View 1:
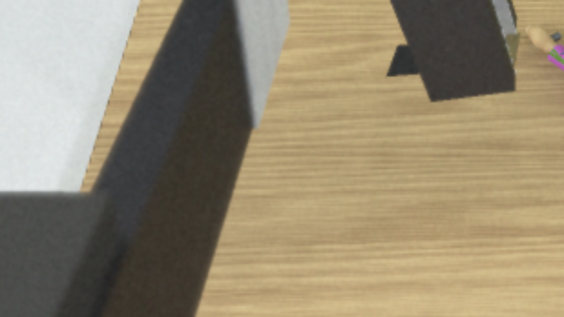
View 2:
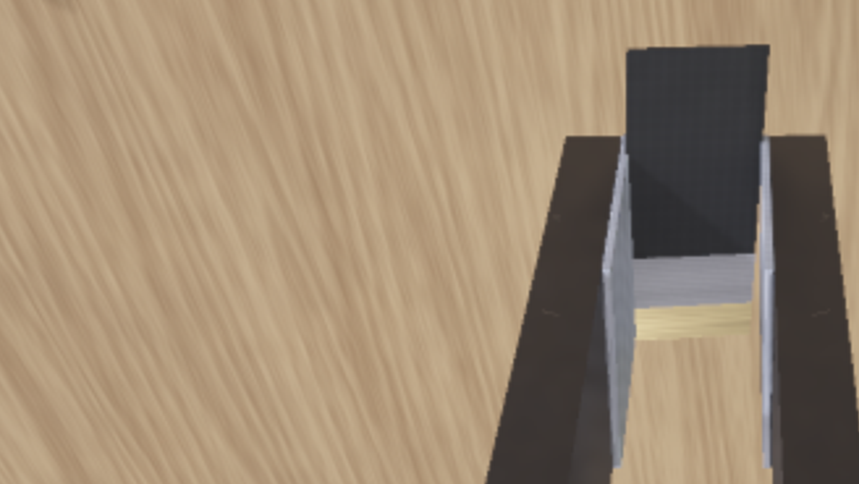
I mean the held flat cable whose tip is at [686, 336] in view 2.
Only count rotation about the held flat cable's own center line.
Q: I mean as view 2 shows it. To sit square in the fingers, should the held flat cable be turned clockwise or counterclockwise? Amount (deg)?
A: clockwise, 11 degrees

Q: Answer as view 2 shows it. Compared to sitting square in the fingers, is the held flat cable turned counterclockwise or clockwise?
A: counterclockwise

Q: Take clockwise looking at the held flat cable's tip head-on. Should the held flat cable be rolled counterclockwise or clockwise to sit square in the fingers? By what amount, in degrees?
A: counterclockwise, 11 degrees
